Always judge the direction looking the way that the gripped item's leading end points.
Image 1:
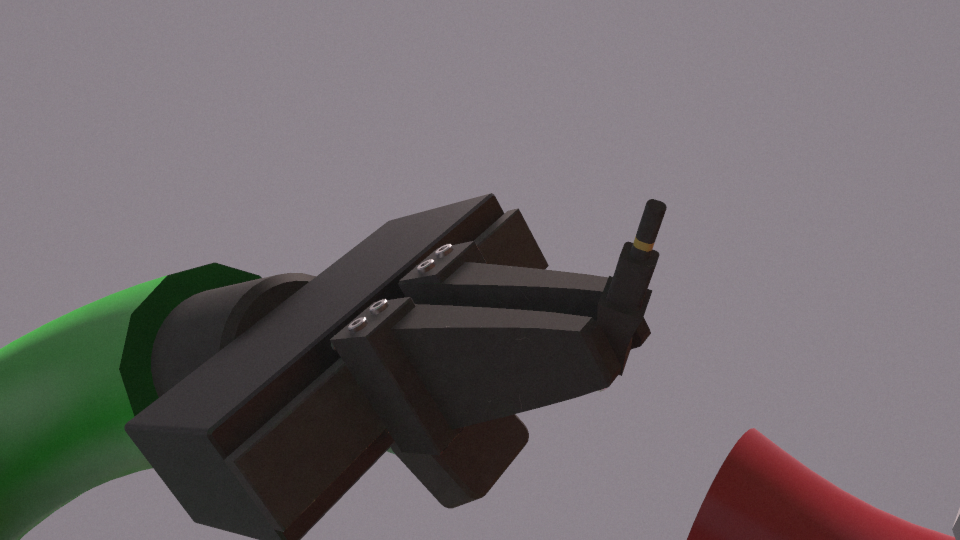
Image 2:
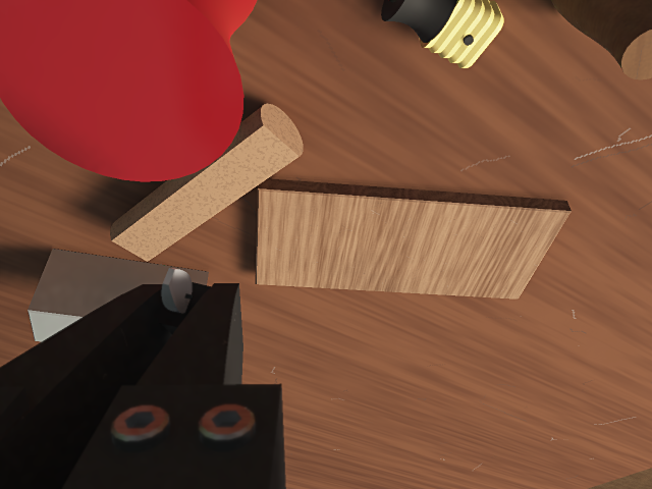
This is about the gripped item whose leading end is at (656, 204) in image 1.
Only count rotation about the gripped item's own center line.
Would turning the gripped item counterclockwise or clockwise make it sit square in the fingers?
Counterclockwise
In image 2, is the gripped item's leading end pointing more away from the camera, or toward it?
Away
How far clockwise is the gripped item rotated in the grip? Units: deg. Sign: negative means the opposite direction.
+14.6
